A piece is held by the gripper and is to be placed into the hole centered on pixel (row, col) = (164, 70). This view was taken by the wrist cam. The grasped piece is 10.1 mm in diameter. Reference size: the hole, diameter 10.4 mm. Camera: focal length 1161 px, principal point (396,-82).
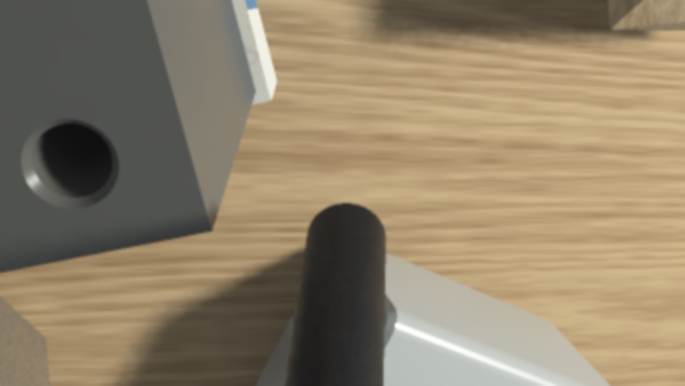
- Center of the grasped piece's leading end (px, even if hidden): (346,235)
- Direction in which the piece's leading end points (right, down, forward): [0.00, -0.25, 0.97]
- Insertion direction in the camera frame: [0.00, -0.24, 0.97]
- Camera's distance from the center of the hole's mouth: 15.7 cm
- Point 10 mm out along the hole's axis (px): (47,201)
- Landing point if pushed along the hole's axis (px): (347,226)
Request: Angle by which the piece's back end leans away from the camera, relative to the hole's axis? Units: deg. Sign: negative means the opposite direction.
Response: 0
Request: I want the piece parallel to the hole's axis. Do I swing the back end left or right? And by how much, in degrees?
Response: 0°
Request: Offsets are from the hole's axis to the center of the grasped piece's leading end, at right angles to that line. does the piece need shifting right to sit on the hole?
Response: no
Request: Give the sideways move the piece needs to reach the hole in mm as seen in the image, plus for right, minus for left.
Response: -36 mm
